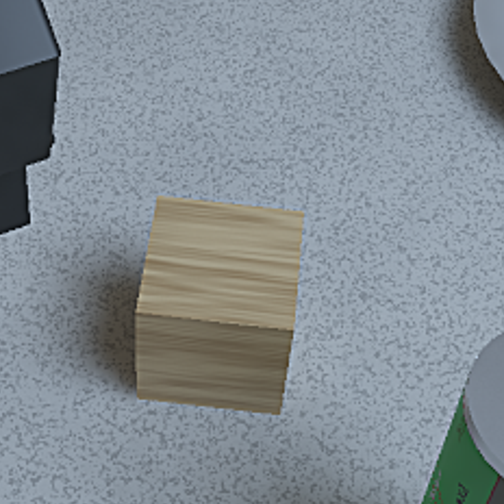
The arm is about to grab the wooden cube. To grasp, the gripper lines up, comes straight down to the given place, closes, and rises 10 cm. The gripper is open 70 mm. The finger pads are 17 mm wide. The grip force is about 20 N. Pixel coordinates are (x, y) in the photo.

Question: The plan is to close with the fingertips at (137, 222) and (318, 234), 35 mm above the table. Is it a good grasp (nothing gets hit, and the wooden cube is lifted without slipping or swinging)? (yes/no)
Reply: yes
